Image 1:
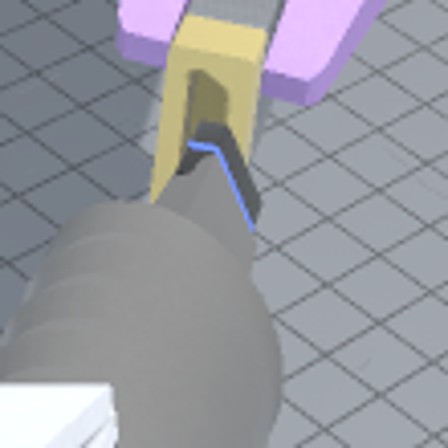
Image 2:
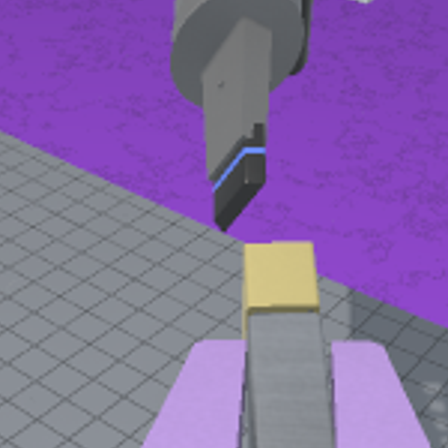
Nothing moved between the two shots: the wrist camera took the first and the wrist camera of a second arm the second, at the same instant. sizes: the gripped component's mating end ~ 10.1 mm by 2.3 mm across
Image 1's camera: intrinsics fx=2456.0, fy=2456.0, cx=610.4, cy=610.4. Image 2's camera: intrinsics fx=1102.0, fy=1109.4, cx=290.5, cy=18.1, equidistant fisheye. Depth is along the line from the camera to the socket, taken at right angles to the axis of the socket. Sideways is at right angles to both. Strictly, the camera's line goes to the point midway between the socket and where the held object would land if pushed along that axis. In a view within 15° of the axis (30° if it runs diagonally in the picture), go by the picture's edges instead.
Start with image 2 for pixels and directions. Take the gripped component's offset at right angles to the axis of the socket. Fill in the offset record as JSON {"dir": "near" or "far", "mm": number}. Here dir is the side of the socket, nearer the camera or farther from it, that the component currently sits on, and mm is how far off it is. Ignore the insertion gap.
{"dir": "near", "mm": 2.2}
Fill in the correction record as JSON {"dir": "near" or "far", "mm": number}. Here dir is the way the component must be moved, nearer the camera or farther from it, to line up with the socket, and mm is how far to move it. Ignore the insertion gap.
{"dir": "far", "mm": 2.2}
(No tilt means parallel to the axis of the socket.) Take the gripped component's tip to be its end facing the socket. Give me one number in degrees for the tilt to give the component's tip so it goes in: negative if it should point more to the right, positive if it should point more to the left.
-1.7°
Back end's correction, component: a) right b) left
b
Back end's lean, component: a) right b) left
a
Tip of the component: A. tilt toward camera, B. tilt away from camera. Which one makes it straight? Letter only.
B
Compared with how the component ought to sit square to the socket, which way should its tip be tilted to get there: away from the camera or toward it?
Away from the camera
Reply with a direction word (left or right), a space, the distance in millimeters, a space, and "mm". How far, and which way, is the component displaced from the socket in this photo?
left 4.0 mm
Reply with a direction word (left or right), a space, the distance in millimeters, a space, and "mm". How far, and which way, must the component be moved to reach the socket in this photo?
right 4.0 mm
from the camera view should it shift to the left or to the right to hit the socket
to the right
